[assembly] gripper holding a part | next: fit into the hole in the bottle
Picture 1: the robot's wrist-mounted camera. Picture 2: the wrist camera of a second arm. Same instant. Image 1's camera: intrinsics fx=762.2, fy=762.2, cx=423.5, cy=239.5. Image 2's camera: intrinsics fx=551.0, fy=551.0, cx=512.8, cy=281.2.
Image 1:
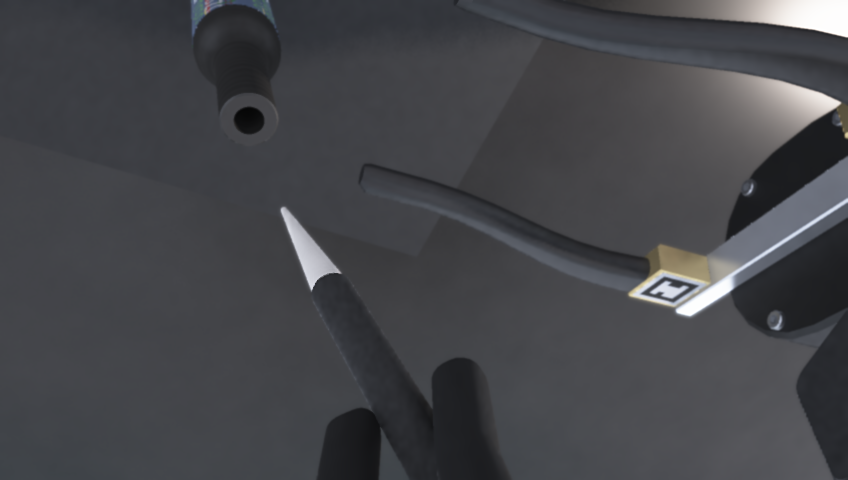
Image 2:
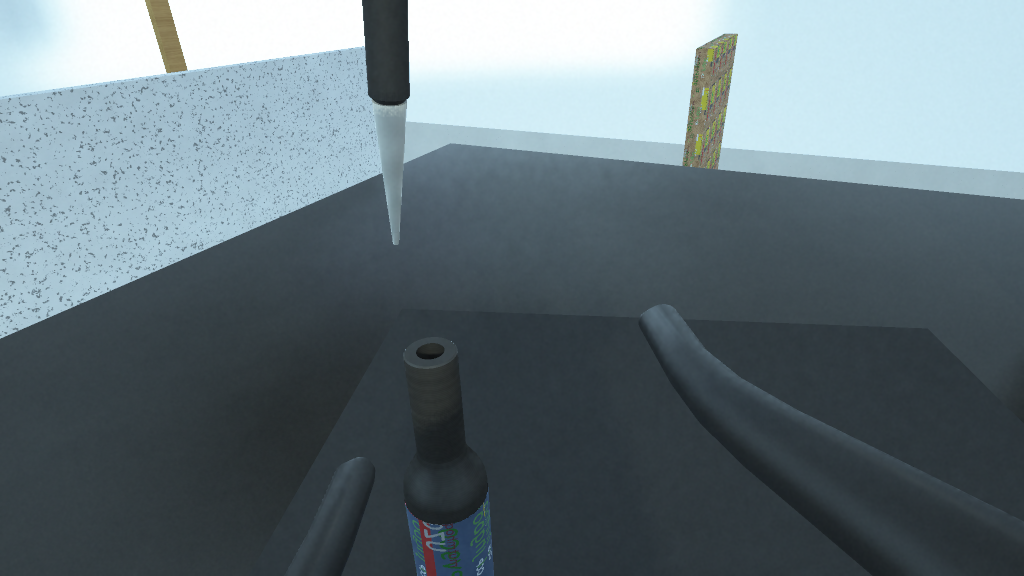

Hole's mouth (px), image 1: (249, 120)
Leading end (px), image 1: (283, 209)
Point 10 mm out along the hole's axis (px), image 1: (252, 141)
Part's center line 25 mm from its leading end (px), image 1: (322, 275)
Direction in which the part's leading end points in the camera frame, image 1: [-0.41, -0.48, 0.78]
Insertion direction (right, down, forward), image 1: [-0.25, -0.56, 0.79]
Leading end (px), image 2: (396, 243)
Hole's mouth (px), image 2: (430, 351)
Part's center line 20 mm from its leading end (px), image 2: (391, 150)
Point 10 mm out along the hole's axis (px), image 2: (426, 315)
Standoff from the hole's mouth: 31 mm
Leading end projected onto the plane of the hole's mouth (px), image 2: (412, 365)
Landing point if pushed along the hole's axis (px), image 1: (269, 139)

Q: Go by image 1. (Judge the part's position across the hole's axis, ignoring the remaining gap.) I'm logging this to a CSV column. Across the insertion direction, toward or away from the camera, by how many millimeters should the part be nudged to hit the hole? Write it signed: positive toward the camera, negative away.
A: 5

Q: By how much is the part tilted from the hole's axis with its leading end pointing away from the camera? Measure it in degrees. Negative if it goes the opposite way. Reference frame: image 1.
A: +3

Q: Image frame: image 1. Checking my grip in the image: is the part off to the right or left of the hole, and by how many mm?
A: Right, 4 mm

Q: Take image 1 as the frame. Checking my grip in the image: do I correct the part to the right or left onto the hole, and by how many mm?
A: Left, 4 mm

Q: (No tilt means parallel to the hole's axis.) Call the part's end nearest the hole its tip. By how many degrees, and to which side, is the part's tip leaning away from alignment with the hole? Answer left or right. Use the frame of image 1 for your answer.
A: 10 degrees, left
